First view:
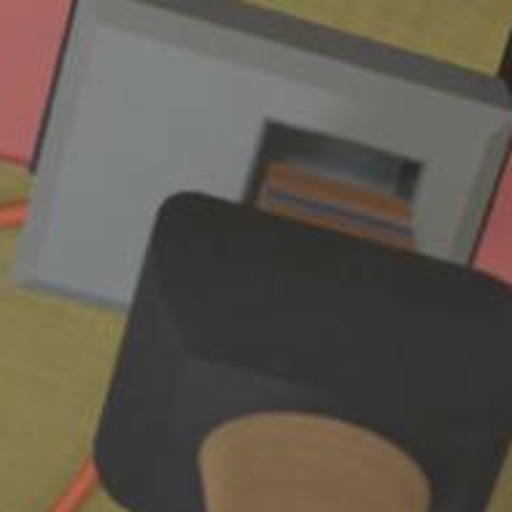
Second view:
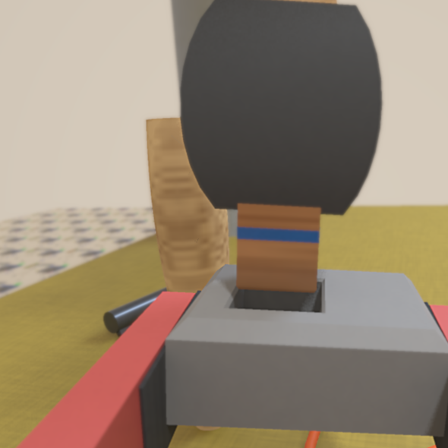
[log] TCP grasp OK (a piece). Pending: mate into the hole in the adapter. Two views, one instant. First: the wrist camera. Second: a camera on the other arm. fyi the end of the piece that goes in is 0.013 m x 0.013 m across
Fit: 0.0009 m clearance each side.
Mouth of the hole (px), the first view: [323, 217]
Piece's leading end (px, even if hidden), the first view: [319, 243]
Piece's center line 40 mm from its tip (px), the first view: [316, 447]
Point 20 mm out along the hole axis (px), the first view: [322, 300]
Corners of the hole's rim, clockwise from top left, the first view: [268, 122], [423, 166], [376, 309], [225, 268]
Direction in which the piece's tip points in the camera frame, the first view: [-0.05, -0.33, 0.94]
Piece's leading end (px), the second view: [280, 277]
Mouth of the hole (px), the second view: [279, 291]
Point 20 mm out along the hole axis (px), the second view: [283, 177]
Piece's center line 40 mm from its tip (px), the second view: [289, 39]
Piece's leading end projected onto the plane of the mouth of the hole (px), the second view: [279, 287]
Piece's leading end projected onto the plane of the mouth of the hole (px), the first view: [319, 236]
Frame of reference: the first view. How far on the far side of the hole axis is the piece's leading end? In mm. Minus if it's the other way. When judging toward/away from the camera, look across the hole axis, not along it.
1.8
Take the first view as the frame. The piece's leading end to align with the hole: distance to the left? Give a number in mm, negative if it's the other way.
-0.4
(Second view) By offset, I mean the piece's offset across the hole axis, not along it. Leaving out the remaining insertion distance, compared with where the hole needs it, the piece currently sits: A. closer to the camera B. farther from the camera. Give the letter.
B
